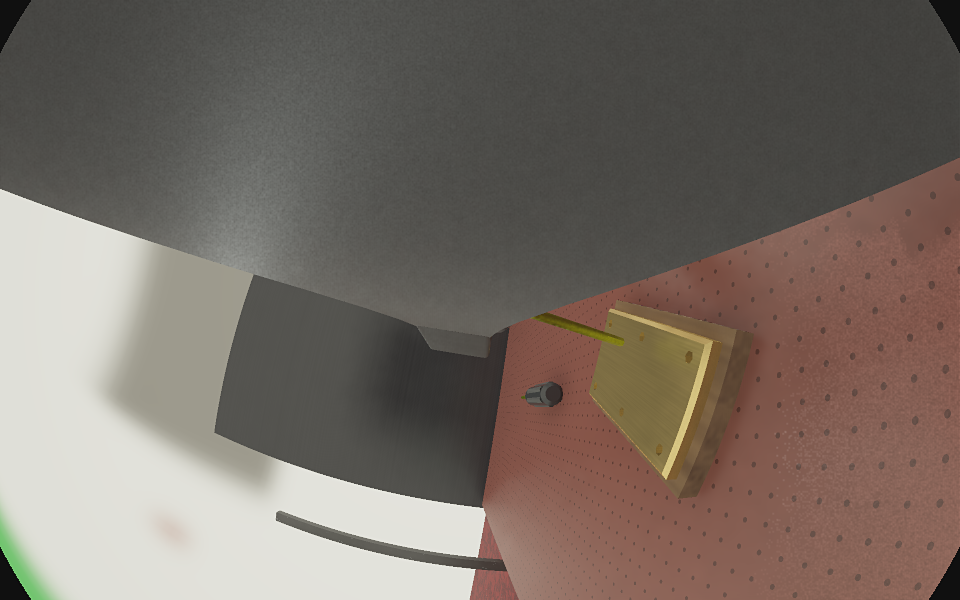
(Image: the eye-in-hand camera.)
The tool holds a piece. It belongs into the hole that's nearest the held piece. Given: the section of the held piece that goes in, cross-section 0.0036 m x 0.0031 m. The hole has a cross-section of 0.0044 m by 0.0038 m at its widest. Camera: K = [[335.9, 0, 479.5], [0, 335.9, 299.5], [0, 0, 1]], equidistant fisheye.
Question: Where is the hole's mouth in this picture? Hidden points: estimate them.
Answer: [641, 336]
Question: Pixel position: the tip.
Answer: [621, 342]
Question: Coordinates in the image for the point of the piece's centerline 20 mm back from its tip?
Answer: [586, 330]
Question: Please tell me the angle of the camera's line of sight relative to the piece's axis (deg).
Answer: 44 degrees
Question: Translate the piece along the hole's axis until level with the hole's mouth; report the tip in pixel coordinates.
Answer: [640, 345]
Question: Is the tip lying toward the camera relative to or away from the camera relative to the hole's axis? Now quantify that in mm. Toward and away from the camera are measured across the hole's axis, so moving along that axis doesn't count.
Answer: 0 mm
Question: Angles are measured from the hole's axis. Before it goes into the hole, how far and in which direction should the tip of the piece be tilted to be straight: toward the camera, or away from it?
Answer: 19° toward the camera
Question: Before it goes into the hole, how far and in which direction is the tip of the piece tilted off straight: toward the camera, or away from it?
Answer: 19° away from the camera
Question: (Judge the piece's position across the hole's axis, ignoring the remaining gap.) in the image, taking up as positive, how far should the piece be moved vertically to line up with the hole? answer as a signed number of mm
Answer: +3 mm
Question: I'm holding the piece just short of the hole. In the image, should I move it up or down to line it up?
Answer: up
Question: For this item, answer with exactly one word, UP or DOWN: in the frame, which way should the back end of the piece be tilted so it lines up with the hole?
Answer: DOWN
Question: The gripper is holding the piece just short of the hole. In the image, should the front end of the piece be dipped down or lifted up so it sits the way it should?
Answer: up
